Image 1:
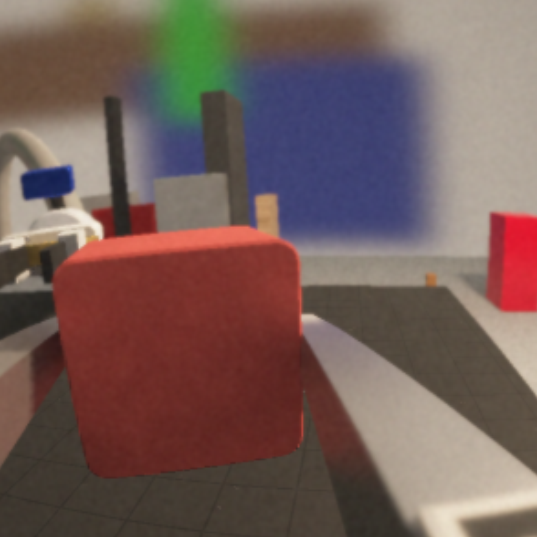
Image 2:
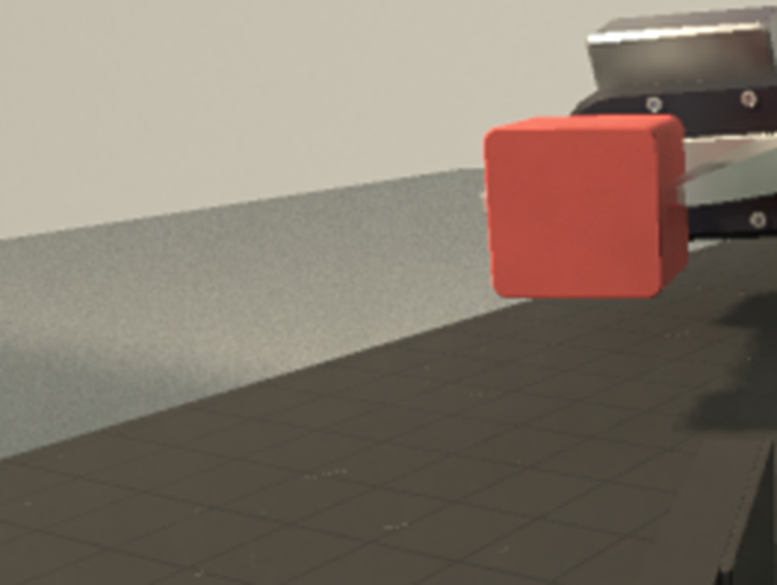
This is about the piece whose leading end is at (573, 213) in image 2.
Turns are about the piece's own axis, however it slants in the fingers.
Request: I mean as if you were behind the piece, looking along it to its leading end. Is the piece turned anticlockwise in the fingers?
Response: yes

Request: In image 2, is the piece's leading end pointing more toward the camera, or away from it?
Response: toward

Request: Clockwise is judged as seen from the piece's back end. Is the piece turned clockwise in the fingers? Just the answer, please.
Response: no

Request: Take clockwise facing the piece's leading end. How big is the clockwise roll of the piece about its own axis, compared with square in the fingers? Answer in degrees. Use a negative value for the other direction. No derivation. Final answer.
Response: 3.9

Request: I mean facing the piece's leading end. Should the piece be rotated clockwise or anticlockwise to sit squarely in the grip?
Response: anticlockwise

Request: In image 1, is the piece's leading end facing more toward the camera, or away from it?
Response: away
